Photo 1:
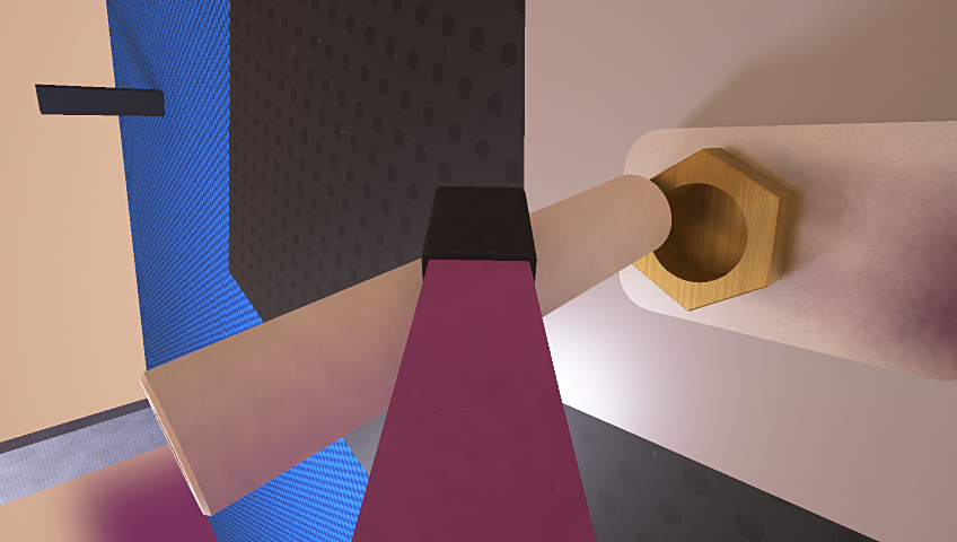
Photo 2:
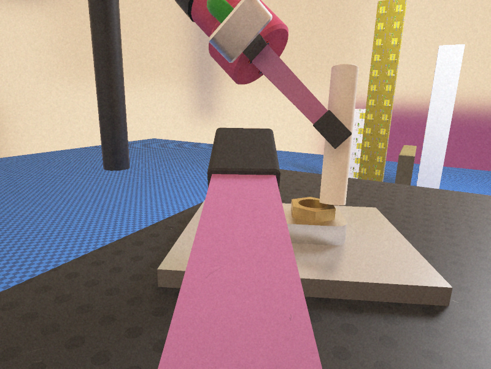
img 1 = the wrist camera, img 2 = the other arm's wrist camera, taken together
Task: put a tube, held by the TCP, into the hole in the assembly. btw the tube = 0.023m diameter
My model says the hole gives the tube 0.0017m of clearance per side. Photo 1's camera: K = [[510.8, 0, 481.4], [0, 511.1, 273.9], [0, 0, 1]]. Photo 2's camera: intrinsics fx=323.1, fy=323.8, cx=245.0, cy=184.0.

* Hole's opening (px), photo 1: [694, 233]
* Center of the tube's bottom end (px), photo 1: [633, 214]
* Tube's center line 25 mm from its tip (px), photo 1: [578, 242]
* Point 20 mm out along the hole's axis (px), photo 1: [657, 245]
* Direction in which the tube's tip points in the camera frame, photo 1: [0.73, -0.35, 0.58]
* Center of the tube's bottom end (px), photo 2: [332, 203]
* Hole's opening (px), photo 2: [312, 203]
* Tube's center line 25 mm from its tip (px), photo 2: [334, 175]
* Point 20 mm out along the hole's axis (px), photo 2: [314, 182]
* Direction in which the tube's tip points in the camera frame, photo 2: [-0.07, 0.99, 0.08]
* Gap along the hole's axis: 2 mm
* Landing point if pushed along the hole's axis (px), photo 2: [332, 205]
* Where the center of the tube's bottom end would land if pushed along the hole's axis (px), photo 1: [637, 214]
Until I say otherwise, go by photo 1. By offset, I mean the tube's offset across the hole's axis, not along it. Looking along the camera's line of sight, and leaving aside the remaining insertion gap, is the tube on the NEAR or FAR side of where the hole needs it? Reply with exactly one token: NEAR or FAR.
FAR
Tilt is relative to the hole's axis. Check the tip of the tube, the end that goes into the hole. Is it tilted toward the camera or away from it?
Toward the camera
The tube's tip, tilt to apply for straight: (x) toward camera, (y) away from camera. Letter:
y
